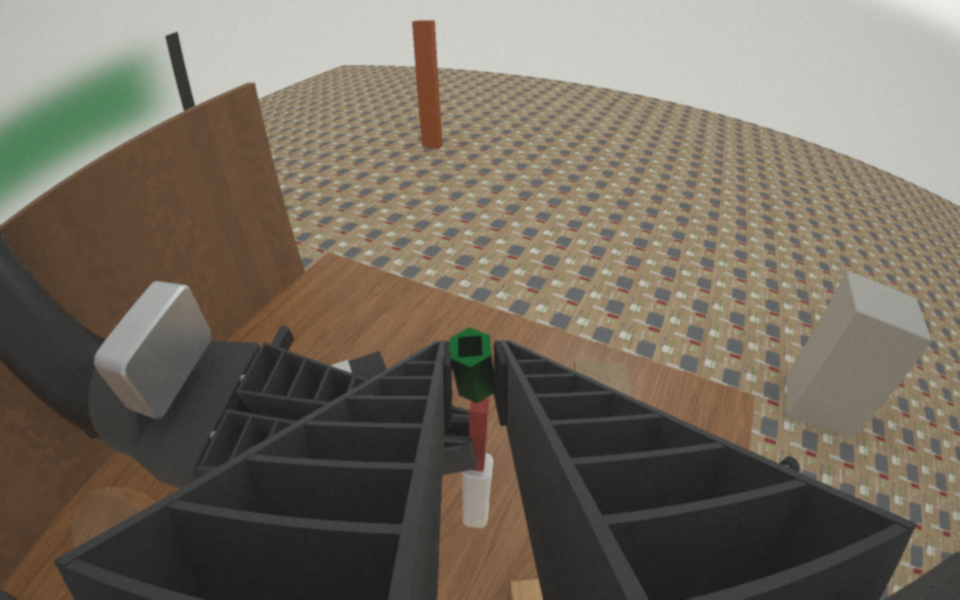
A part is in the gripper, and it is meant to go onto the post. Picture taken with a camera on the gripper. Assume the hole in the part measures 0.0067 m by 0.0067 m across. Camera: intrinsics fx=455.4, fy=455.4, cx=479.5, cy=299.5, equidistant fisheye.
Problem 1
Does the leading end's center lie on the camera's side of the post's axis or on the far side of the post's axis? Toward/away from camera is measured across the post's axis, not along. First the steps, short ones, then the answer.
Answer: Leading end at (476, 385), post at (479, 405)
Gap along the axis ≈ 16.6 mm
Pushed straight on, it lands at (475, 414)
Its miss has a component of 9.5 px towards the camera
Scale that way ≈ 2.37 px/mm
Offset = 9.5 / 2.37 = 4.0 mm
So: Camera's side
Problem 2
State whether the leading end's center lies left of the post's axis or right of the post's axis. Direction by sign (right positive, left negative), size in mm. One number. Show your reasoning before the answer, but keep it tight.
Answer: Leading end at (476, 385), post at (479, 405)
Gap along the axis ≈ 16.6 mm
Pushed straight on, it lands at (475, 414)
Its miss has a component of 3.5 px left
Scale that way ≈ 2.89 px/mm
Offset = 3.5 / 2.89 = 1.2 mm
So: -1.2
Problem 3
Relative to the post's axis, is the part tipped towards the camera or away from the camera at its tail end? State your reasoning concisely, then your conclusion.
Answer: If it were straight, the part would be seen about 37° from end-on
It's seen about 28° from end-on
Its tail end leans 37 - 28 = 9° towards the camera, so its leading end points away from the camera
So: Towards
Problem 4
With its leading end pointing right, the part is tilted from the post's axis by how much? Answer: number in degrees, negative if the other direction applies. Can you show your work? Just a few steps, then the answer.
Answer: Leading end at (476, 385)
20 mm back along its center line: (471, 351)
If it were straight, that would be at (477, 343)
The difference has a component of 6.3 px left
At about 3.55 px/mm, that's 6.3 / 3.55 = 1.8 mm
Its tail end leans asin(1.8 / 20) = 5° that way, so its leading end points right
So: 5
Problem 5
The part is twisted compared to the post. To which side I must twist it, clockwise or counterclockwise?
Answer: Clockwise
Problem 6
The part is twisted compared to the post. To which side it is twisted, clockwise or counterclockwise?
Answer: Counterclockwise
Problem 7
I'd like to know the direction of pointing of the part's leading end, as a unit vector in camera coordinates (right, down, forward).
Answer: [0.07, 0.63, 0.78]
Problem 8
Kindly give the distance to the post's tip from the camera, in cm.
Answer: 16.1 cm
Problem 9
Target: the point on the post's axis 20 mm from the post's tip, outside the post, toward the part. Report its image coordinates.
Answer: (480, 369)
